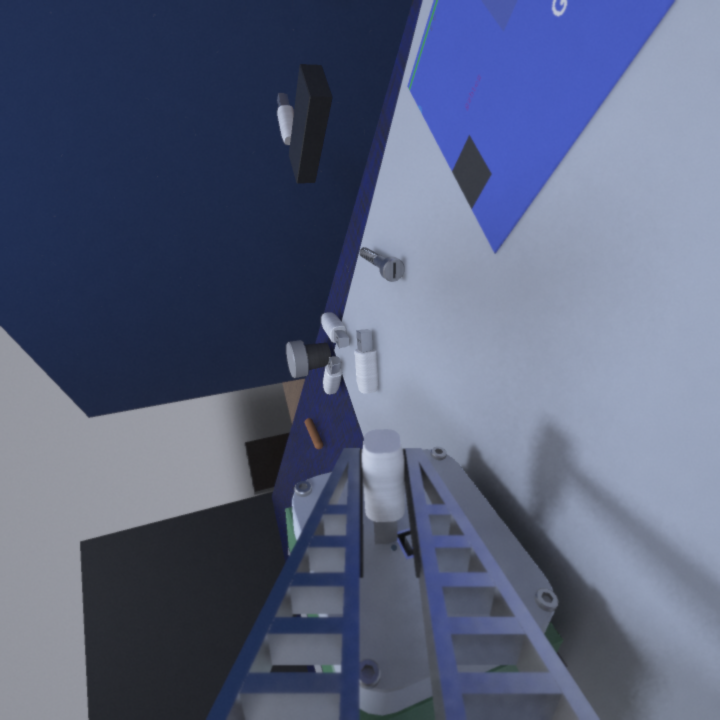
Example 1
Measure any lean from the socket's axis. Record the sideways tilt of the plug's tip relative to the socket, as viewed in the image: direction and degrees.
Right, 6°

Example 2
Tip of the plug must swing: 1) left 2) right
1

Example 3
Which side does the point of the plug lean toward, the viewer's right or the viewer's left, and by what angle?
The viewer's right, 6°

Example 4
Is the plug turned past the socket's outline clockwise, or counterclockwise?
clockwise

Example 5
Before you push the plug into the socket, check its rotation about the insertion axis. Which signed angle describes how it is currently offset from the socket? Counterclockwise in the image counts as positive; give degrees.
-21°

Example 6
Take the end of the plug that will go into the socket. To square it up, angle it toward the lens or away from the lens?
Away from the lens

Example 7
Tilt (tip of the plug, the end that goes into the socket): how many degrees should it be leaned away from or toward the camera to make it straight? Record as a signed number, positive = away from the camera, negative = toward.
4°

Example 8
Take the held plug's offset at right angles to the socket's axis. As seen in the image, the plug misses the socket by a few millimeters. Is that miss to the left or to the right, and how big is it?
To the left, 9.0 mm

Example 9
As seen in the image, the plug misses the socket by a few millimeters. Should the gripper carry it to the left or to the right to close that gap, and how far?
To the right, 9.0 mm

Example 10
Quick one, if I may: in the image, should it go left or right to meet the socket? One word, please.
right
